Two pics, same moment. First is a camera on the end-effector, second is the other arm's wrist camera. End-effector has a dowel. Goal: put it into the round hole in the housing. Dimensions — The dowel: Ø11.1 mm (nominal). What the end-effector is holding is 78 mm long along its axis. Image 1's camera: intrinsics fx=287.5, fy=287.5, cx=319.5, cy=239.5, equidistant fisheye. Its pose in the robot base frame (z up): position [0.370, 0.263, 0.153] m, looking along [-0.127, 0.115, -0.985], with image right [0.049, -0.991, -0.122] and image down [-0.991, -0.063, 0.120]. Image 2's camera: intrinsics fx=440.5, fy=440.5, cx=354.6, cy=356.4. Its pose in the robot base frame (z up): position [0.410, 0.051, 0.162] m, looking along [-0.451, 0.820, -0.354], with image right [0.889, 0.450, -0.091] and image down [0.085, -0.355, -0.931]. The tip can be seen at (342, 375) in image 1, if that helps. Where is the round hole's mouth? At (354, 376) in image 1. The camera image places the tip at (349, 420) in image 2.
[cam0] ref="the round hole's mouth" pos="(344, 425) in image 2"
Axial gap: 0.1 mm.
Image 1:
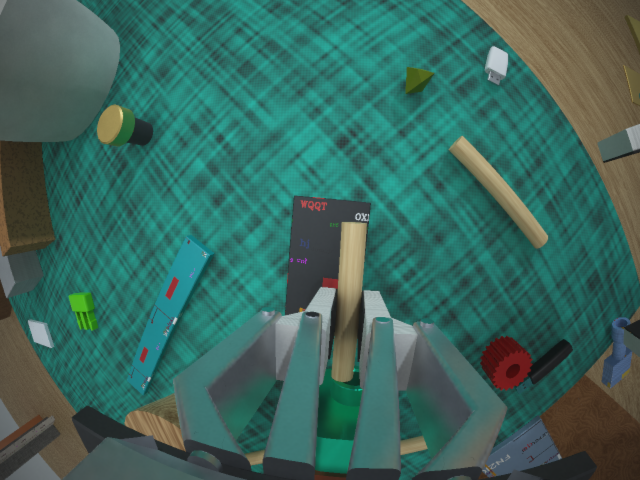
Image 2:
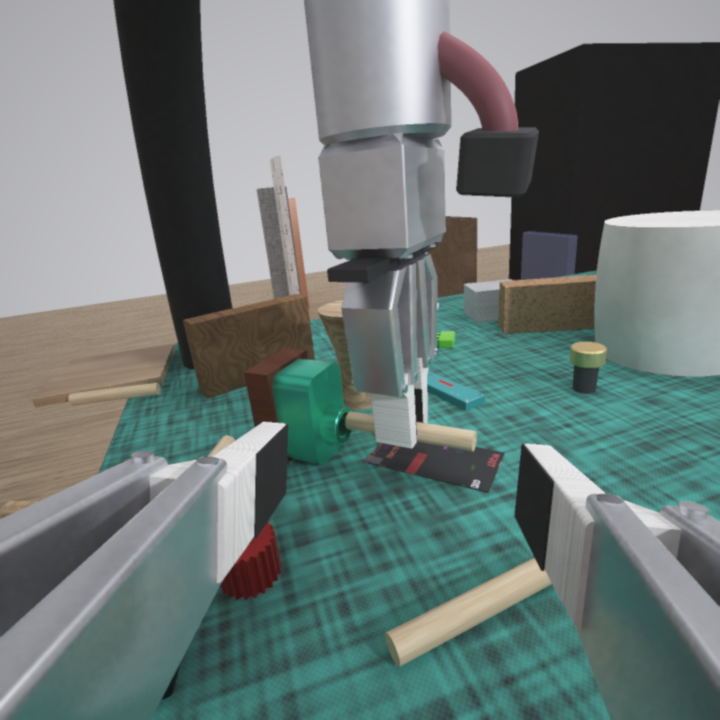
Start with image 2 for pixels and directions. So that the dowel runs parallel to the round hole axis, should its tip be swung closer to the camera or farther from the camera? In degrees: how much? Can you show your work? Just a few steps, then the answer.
Tip at (349, 420)
50 mm back along its center line: (425, 433)
If it were straight, that would be at (425, 433)
The difference has a component of 0.0 px farther from the camera
At about 0.5 px/mm, that's 0.0 / 0.5 = 0.0 mm
Its rear end leans asin(0.0 / 50) = 0° that way
Answer: 0 degrees
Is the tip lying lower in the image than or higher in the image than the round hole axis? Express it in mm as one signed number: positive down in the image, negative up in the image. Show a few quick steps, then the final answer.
Tip at (349, 420), round hole at (344, 425)
Gap along the axis ≈ 0.1 mm
Pushed straight in, it lands at (349, 420)
Its miss has a component of 5.7 px up in the image
Scale that way ≈ 1.62 px/mm
Offset = 5.7 / 1.62 = 3.5 mm
Answer: -3.5
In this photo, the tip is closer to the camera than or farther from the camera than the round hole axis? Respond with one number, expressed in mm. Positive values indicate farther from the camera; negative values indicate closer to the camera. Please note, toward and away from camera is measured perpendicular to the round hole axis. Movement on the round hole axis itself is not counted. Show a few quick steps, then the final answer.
Image 2: tip at (349, 420), round hole at (344, 425)
Image 1: tip at (342, 375), round hole at (354, 376)
Let g be the gap along the axis, d the offset away from image 2's camera, and s the offset downward in image 2
s ≈ -3.5 mm
In image 2 it looks 2.5 mm out along the axis: 0.89 g + 0.45 d = 2.5
In image 1 it looks -6.3 mm across the axis (right is positive): -0.87 d + 0.5 s = -6.3
Solving: g = 0.2 mm, d = 5.2 mm
Answer: 5.2
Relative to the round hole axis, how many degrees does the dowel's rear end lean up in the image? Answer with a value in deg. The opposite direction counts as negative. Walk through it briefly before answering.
Tip at (349, 420)
50 mm back along its center line: (425, 433)
If it were straight, that would be at (425, 433)
The difference has a component of 0.0 px up in the image
At about 1.74 px/mm, that's 0.0 / 1.74 = 0.0 mm
Its rear end leans asin(0.0 / 50) = 0° that way
Answer: 0
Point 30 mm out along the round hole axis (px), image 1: (360, 325)
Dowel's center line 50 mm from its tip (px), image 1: (350, 284)
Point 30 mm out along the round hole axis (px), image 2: (389, 433)
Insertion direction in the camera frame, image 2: [-0.89, -0.08, 0.45]
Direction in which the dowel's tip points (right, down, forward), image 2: [-0.89, -0.08, 0.45]
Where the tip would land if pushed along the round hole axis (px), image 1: (342, 376)
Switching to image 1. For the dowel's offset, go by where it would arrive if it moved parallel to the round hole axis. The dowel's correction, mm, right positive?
6.3 mm
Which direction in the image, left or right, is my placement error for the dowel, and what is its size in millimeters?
Left, 6.3 mm
